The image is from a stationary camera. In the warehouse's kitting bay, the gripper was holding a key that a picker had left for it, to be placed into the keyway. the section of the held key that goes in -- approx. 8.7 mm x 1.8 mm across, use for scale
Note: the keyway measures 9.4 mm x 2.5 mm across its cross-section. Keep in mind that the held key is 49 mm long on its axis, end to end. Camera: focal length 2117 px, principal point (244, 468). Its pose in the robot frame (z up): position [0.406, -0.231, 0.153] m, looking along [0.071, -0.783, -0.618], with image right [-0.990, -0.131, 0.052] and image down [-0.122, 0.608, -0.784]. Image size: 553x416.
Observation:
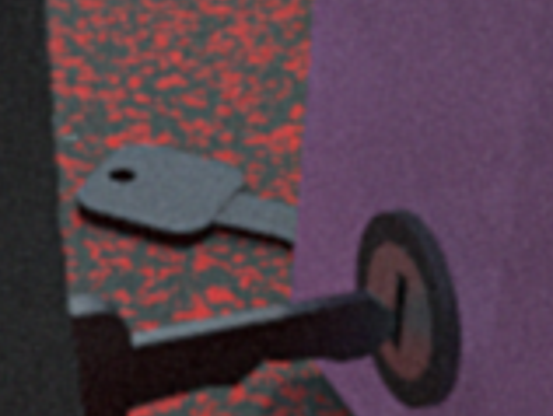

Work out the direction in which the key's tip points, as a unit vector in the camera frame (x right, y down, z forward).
[0.92, -0.20, 0.33]
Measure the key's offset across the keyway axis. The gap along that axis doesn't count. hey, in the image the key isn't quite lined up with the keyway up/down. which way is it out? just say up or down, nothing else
down
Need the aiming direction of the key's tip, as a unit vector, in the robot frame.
[-0.86, -0.51, 0.00]
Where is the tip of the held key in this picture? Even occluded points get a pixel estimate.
(391, 321)
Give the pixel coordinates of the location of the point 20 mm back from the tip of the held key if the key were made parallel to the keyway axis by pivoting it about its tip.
(217, 356)
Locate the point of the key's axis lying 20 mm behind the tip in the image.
(217, 356)
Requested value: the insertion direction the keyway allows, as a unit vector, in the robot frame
[-0.86, -0.51, 0.00]
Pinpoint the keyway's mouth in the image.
(399, 311)
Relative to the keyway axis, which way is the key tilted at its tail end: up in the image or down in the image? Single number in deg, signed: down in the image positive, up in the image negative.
0.0
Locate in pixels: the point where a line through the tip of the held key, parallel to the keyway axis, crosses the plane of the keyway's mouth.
(400, 319)
